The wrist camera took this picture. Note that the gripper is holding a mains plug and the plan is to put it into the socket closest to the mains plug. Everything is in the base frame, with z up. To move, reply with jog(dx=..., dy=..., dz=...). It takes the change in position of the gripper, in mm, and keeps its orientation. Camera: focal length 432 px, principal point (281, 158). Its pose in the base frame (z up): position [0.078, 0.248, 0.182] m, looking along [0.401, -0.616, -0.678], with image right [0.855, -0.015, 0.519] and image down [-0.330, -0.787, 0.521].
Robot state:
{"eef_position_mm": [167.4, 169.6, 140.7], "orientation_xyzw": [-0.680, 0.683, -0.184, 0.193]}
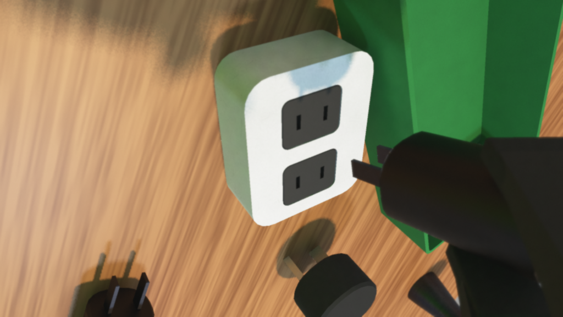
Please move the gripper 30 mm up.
jog(dx=0.0, dy=0.0, dz=30.0)
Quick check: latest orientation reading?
[-0.680, 0.683, -0.184, 0.193]
